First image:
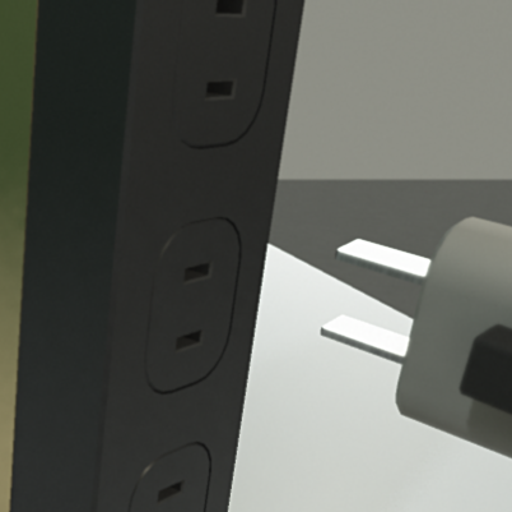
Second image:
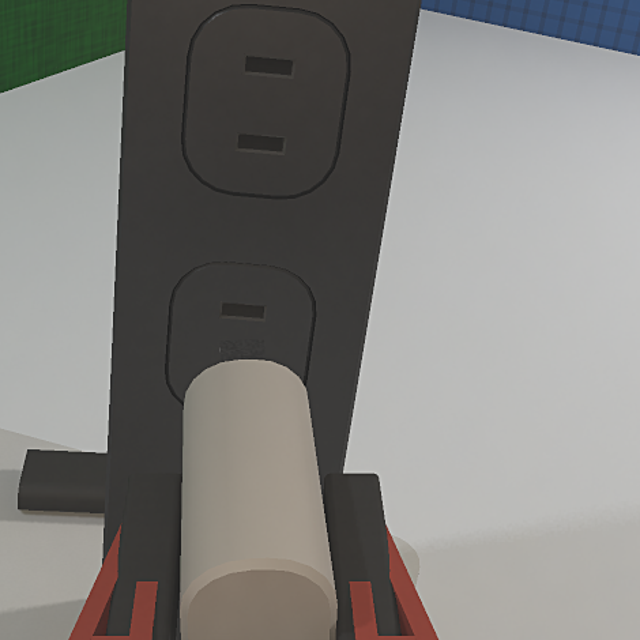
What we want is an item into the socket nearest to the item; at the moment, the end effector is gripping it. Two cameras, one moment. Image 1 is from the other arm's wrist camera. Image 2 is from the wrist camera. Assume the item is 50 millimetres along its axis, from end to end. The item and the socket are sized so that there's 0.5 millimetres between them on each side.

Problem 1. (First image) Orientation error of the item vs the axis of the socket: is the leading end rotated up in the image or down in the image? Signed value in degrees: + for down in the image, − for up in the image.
-2.6
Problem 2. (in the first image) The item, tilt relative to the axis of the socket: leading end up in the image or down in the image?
up
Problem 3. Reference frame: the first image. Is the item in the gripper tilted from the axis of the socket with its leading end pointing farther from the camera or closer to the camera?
closer
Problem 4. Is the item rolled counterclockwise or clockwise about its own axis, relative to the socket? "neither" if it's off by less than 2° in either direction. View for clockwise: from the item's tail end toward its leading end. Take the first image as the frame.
counterclockwise
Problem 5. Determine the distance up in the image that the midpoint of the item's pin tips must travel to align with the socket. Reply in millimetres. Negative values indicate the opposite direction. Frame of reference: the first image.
-9.7
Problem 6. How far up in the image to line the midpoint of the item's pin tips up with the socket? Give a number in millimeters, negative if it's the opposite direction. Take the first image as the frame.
-9.7
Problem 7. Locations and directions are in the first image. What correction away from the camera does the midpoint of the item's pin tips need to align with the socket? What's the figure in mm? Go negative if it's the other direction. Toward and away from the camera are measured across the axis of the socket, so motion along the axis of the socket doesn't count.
3.5
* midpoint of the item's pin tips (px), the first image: [336, 287]
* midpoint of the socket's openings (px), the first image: [194, 307]
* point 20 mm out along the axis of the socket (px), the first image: [292, 338]
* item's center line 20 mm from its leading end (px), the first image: [466, 329]
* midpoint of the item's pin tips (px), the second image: [242, 377]
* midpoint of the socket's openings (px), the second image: [239, 343]
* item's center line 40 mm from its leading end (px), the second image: [254, 593]
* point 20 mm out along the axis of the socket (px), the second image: [238, 411]
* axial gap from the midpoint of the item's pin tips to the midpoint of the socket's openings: 26.1 mm
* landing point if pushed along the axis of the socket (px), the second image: [243, 291]
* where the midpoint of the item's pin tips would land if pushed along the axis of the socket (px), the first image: [200, 250]
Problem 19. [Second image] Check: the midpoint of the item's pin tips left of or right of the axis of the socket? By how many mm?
right, 0.5 mm
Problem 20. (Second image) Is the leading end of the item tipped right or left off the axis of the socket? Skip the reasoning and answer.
left
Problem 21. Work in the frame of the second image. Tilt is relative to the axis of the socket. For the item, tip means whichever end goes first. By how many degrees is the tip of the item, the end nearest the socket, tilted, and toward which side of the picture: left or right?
2.7° to the left
